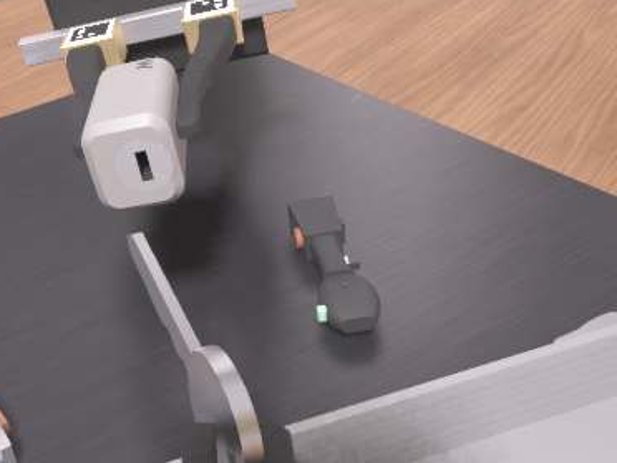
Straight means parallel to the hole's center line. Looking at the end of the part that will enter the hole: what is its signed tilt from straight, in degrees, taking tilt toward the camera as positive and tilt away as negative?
3.3°

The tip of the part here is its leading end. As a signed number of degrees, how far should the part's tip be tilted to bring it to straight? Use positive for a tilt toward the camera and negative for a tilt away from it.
-3.3°

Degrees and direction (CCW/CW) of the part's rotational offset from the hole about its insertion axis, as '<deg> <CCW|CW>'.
13.0 CW

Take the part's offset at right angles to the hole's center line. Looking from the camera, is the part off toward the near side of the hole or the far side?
Far side

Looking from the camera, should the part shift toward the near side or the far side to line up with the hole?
Near side

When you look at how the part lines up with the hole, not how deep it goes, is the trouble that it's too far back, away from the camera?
Yes

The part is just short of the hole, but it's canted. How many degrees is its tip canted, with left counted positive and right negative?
+23.4°

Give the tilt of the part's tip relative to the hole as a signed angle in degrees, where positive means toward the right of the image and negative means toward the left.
-23.4°
